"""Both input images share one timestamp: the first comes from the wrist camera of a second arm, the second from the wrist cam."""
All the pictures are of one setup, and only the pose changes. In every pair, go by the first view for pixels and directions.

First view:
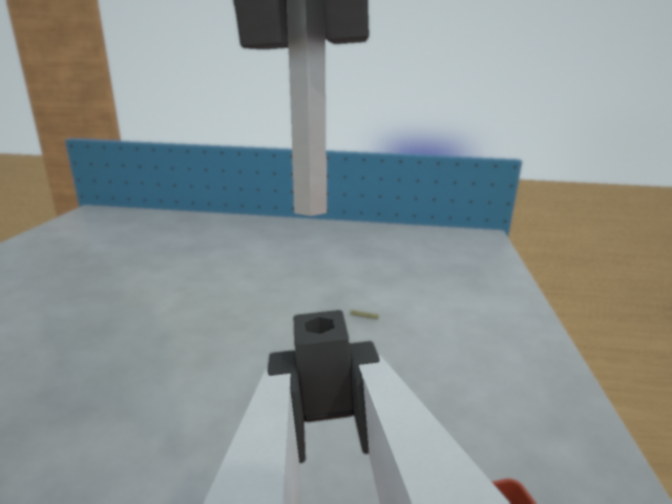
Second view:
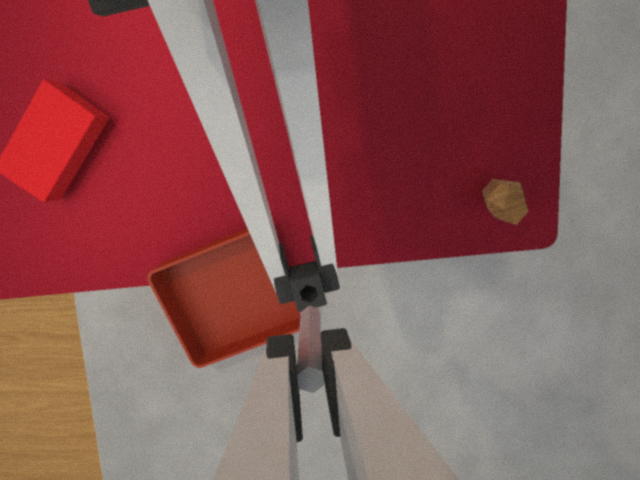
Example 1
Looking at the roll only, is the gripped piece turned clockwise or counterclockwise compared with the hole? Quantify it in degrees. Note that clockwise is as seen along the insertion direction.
3° clockwise
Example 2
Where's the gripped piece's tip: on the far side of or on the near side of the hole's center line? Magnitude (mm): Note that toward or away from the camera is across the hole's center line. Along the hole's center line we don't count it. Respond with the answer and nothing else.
2.3 mm to the near side
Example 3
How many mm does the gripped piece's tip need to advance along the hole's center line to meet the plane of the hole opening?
29.2 mm

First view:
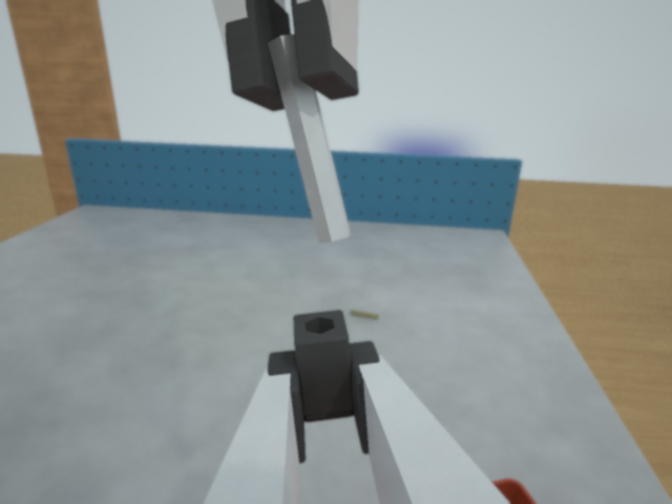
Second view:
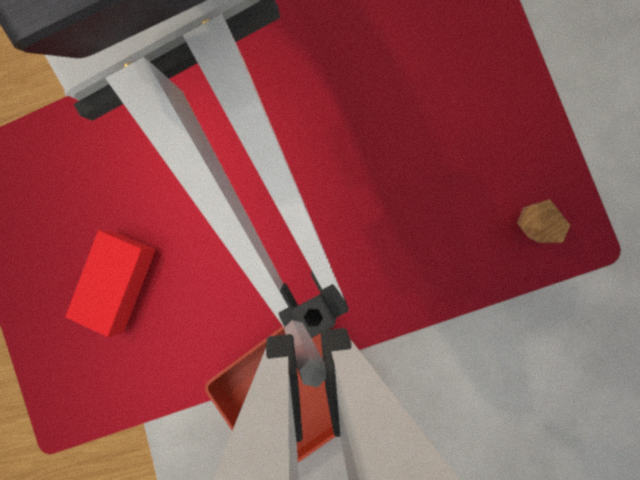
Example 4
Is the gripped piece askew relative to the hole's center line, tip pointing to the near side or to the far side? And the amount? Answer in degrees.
13° to the near side
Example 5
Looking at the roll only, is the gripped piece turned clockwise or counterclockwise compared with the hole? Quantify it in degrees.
14° clockwise
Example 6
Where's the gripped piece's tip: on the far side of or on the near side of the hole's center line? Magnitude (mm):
0.2 mm to the far side
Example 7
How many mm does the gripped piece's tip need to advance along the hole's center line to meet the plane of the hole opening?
21.5 mm

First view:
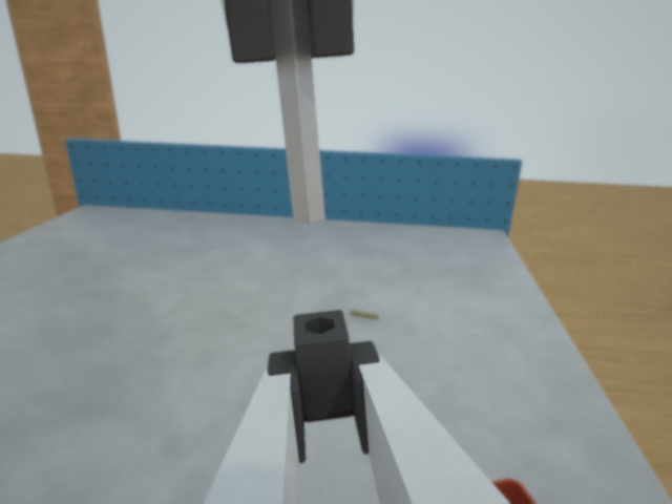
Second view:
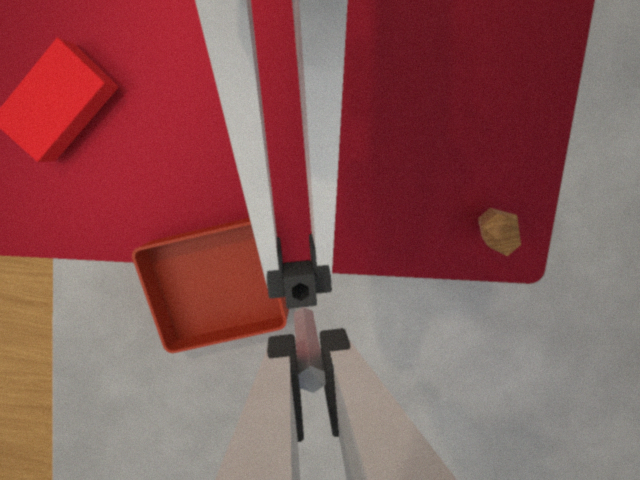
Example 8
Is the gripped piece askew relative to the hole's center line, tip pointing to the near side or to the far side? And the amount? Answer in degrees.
0°
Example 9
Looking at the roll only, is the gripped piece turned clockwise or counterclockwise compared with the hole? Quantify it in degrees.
0°
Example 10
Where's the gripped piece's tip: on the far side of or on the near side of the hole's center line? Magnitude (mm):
0.0 mm
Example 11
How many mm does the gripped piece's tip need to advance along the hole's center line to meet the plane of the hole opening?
26.9 mm

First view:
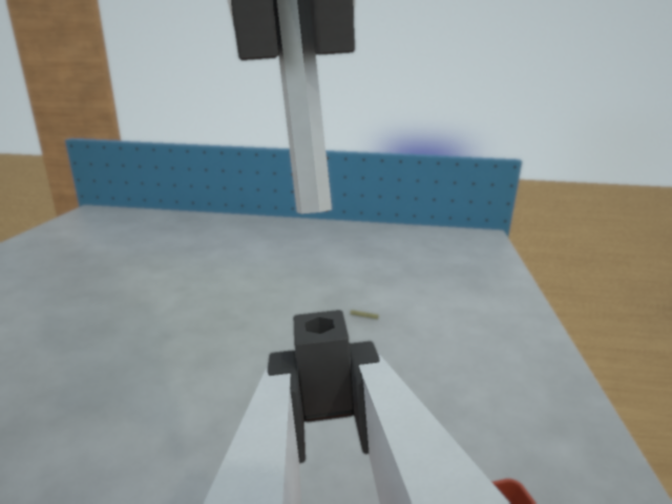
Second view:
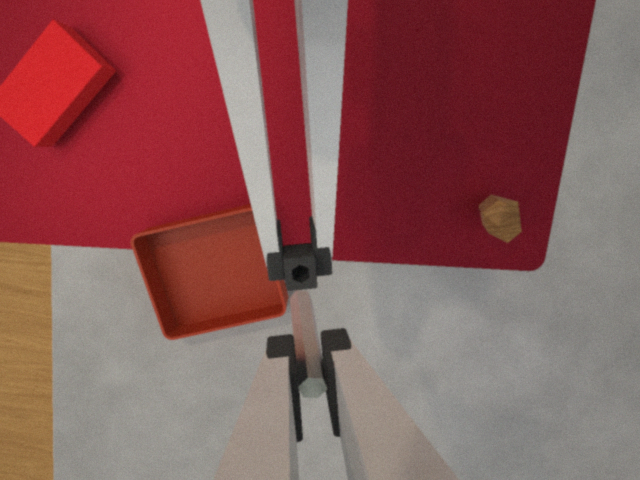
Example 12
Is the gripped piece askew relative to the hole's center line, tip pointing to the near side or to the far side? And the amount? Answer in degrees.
12° to the near side
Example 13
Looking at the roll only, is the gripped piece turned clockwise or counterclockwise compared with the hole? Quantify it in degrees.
15° counterclockwise
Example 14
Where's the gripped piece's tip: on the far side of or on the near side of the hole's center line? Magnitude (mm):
0.2 mm to the near side
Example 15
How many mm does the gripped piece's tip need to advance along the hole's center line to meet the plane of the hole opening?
28.3 mm

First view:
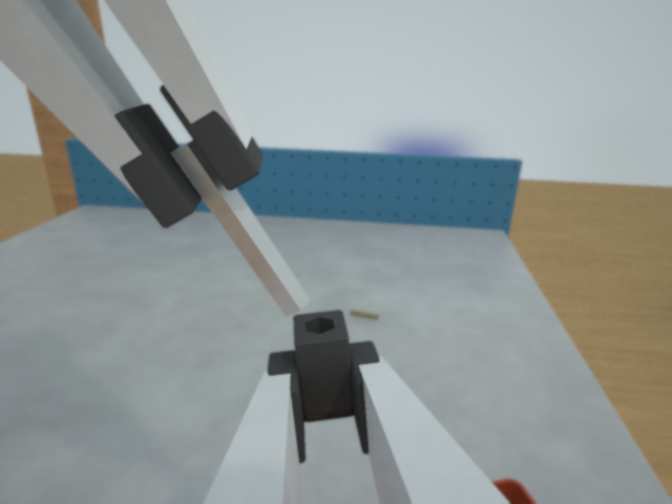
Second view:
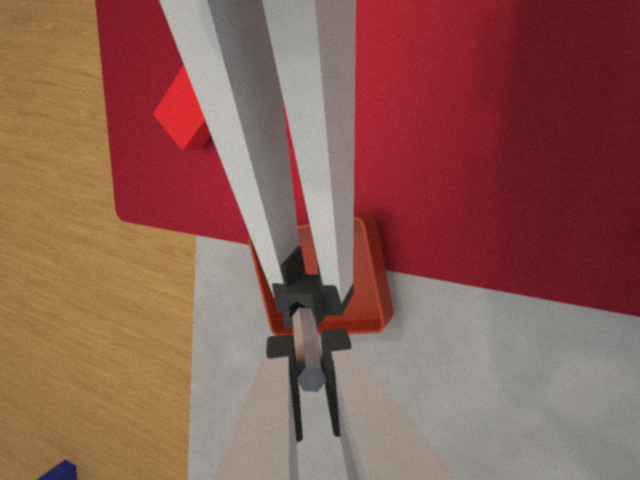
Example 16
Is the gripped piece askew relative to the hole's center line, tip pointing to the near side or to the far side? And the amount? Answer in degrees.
0°
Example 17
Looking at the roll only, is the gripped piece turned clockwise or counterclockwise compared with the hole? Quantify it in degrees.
18° counterclockwise
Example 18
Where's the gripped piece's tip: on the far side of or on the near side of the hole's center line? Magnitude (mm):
1.0 mm to the near side
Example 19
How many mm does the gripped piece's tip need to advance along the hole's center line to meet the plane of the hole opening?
6.6 mm

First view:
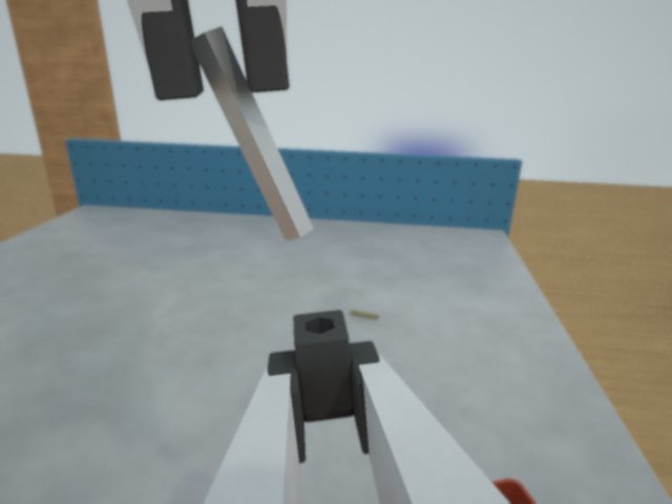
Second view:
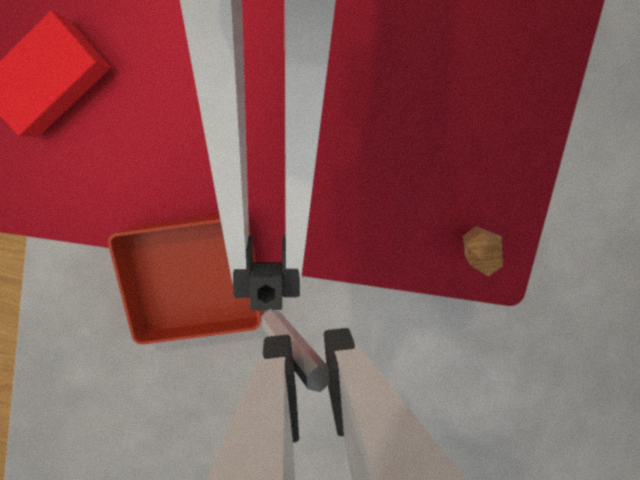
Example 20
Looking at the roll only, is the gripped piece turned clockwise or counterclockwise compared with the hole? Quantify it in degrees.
5° counterclockwise
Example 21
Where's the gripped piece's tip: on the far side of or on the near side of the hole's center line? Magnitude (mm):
0.9 mm to the far side
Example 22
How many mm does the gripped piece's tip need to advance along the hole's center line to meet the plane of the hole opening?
23.5 mm
